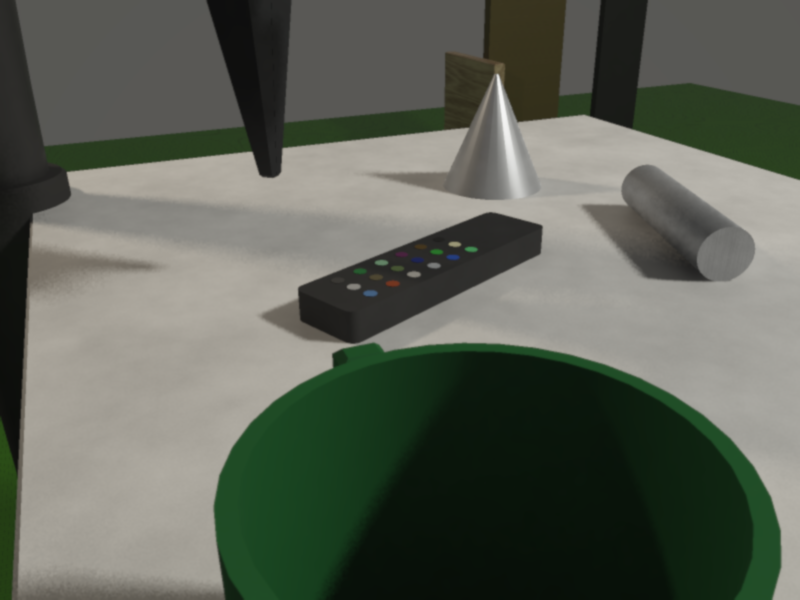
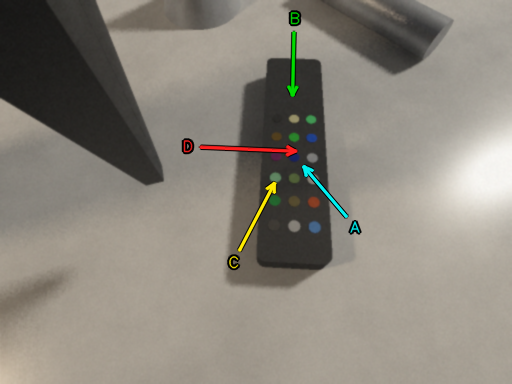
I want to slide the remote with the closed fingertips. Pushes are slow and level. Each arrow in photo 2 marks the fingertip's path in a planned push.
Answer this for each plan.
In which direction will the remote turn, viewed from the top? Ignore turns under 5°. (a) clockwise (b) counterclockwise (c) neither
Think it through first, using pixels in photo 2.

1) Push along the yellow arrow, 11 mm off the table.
Center of mass: (292, 149)
Path: (239, 250) to (274, 183)
The line of the push goes through the center of mass.
The fingertip meets that side 67° from head-on, so it slides along it, and the force ends up right of the center of mass.
That turns it counterclockwise.
Answer: b
